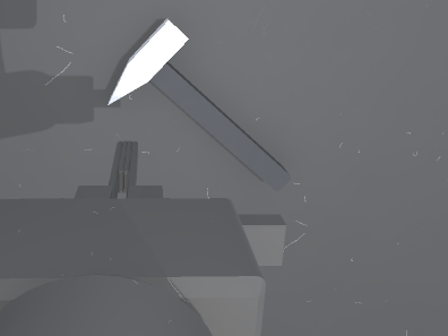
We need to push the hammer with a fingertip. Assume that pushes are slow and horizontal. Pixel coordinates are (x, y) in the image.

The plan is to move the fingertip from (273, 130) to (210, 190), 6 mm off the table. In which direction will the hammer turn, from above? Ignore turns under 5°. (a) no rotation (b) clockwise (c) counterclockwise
b
